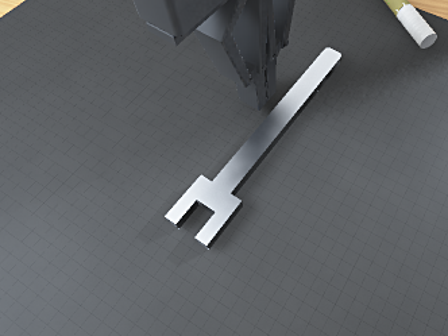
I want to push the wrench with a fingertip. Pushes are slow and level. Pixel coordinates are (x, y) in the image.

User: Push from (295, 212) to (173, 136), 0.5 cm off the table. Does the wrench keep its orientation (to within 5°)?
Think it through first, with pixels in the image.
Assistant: In the image, it goes mostly left.
The center of mass is at (264, 139).
The push's line passes below the center of mass.
Pushing left, below the center of mass, turns it clockwise.
Answer: No
